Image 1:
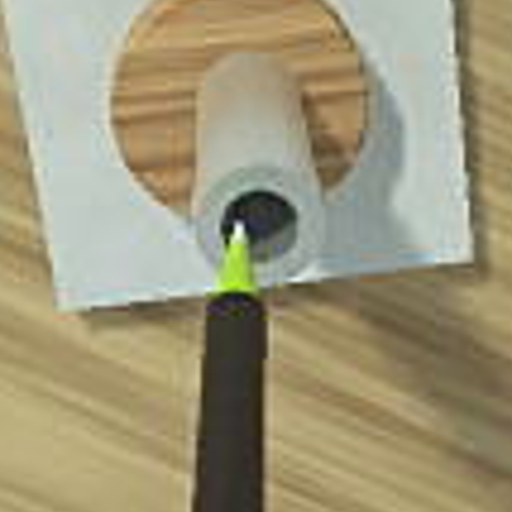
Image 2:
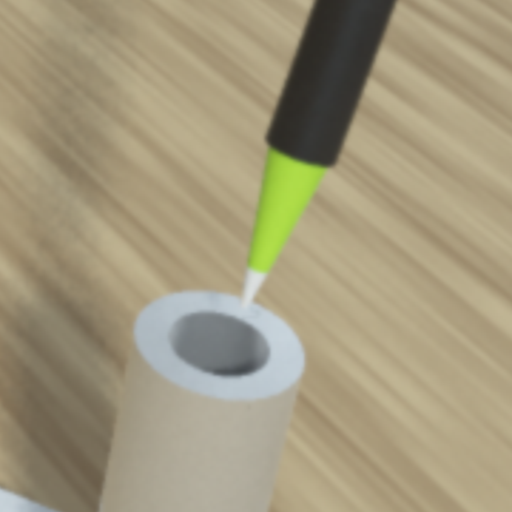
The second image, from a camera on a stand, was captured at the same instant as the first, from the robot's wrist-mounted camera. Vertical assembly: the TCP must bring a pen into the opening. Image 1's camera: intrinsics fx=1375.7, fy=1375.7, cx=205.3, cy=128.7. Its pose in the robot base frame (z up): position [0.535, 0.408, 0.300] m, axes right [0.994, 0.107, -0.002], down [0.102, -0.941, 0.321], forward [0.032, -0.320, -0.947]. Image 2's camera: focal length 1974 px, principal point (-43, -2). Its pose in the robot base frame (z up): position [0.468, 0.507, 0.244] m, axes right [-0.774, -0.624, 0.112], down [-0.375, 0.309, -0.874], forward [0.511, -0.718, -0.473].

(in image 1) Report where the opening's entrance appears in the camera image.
(259, 226)
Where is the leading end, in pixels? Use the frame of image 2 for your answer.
(243, 306)
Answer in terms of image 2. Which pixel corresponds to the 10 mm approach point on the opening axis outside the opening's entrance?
(233, 279)
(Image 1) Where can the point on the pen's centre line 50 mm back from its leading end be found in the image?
(230, 468)
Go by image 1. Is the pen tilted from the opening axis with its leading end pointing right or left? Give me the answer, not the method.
Right
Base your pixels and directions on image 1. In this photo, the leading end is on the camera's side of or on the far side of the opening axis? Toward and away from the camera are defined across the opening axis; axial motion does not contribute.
Camera's side
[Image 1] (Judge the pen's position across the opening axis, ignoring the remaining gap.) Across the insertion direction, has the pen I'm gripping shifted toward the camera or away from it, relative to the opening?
It has shifted toward the camera.
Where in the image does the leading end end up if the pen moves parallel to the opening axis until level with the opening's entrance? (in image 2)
(228, 374)
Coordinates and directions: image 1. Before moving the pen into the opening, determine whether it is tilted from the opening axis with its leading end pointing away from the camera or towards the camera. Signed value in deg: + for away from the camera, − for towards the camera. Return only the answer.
-15
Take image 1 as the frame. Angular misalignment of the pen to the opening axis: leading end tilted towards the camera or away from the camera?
Towards
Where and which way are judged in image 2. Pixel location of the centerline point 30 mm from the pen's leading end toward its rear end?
(326, 80)
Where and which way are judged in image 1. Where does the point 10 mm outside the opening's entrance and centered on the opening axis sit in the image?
(262, 251)
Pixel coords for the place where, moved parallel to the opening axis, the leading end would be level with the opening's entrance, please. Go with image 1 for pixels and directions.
(238, 199)
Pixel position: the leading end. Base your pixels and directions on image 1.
(239, 224)
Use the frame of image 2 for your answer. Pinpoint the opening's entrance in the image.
(219, 343)
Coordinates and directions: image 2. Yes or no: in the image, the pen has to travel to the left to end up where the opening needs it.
Yes
